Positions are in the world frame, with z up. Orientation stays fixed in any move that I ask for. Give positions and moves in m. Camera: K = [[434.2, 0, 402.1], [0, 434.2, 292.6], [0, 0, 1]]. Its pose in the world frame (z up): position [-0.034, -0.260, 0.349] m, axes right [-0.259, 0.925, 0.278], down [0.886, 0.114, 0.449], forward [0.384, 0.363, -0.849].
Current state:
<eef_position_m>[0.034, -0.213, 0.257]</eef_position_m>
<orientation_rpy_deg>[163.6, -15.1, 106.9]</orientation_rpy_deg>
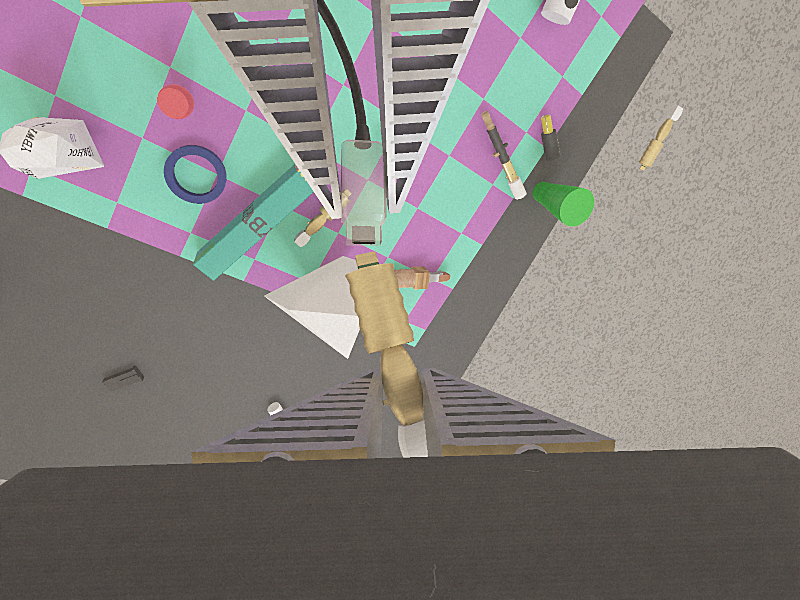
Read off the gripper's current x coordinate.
0.034
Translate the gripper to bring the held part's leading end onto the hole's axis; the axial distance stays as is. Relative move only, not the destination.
[0.003, 0.001, -0.004]
